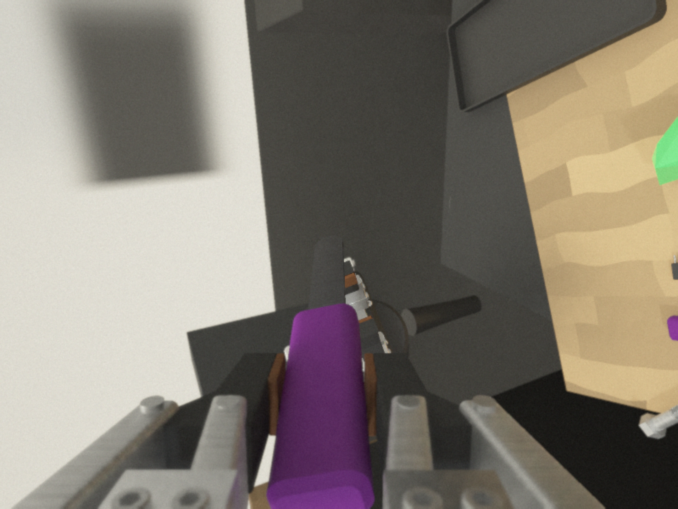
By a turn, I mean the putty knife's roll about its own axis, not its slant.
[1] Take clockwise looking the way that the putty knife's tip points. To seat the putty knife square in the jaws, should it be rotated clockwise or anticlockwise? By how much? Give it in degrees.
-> clockwise, 12°
